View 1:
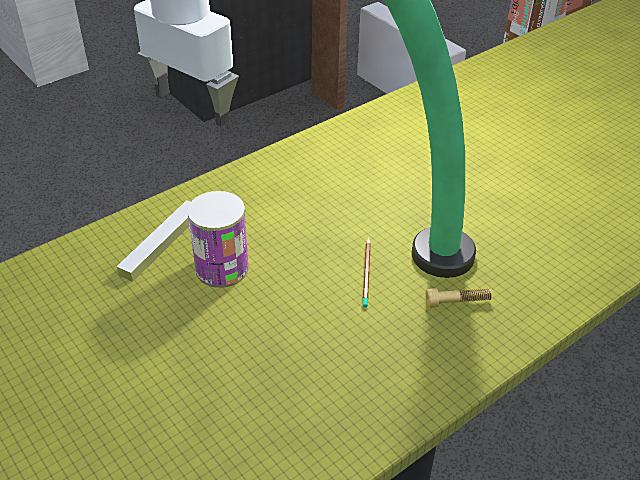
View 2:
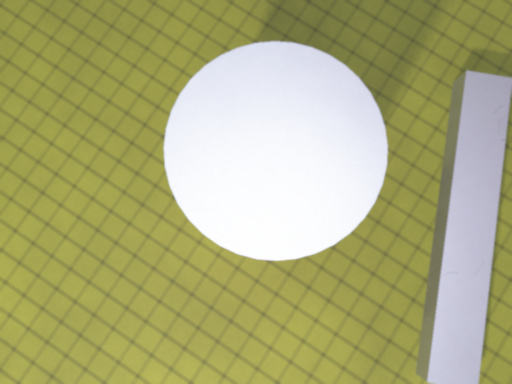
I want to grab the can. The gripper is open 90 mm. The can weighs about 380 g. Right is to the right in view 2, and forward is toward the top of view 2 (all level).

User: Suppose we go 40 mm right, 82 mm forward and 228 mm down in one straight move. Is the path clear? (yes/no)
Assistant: yes
